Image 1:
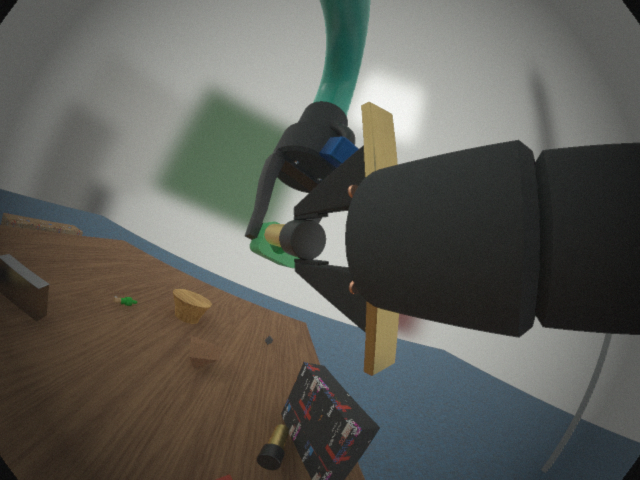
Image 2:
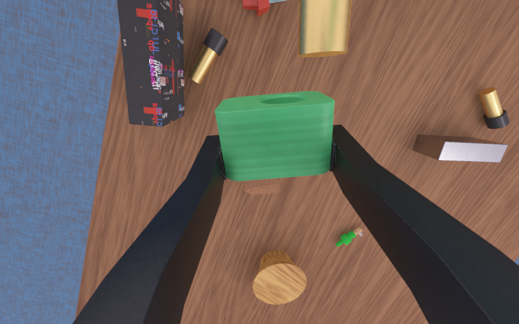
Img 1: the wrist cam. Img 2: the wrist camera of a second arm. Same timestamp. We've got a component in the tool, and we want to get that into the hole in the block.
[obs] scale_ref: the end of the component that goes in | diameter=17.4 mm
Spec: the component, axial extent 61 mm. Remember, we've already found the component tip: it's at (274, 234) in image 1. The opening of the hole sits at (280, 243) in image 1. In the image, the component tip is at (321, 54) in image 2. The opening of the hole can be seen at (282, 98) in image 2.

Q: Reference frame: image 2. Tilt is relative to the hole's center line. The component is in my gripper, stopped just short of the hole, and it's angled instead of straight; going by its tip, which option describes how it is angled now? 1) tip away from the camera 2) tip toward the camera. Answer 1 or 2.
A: 2
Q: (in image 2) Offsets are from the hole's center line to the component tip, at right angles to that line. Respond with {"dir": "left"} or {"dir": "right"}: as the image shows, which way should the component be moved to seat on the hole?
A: {"dir": "left"}
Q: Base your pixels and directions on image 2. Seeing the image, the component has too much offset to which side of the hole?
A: The right
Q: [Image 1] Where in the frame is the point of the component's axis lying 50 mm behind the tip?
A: (301, 238)
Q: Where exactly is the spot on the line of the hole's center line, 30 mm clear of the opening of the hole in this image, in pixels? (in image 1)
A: (296, 244)
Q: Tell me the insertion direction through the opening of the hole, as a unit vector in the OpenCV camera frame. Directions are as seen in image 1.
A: [-0.57, -0.01, 0.82]
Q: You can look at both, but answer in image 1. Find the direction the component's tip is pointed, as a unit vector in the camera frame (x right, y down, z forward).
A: [-0.50, -0.08, 0.86]
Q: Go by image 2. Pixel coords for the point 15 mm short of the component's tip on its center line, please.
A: (324, 5)
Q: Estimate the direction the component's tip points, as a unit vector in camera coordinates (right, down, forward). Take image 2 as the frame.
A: [0.04, 0.94, 0.35]
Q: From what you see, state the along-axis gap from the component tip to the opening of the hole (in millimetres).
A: 15 mm
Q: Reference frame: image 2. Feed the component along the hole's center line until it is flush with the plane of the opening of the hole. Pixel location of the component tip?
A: (320, 96)
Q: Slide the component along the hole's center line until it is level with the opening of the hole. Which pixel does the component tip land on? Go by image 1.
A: (267, 234)
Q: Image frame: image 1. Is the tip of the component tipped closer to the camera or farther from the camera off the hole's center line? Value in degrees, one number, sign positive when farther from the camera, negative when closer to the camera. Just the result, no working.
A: 4
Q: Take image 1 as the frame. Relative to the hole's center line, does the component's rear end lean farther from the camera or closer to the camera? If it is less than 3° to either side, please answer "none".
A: closer
